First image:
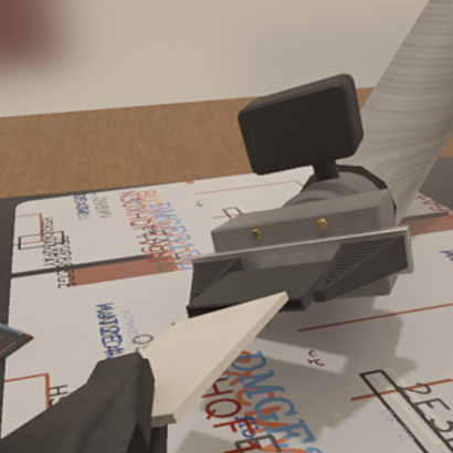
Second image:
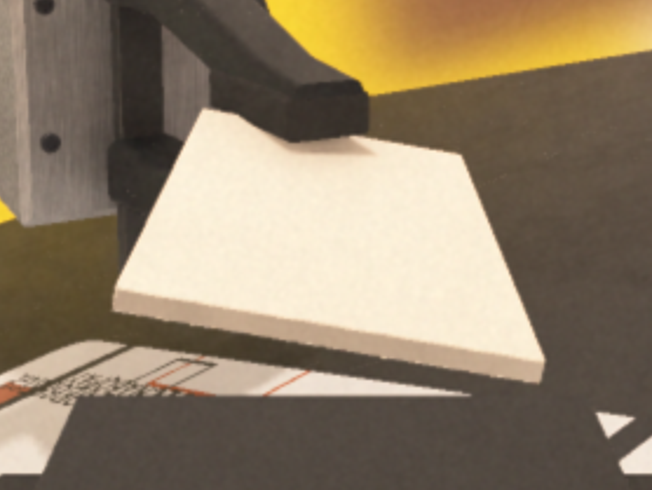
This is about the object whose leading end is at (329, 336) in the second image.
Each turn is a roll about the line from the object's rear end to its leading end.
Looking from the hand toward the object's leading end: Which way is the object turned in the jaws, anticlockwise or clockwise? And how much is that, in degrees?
anticlockwise, 10°
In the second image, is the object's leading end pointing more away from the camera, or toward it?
toward
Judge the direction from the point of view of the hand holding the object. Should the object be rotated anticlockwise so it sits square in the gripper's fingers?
no
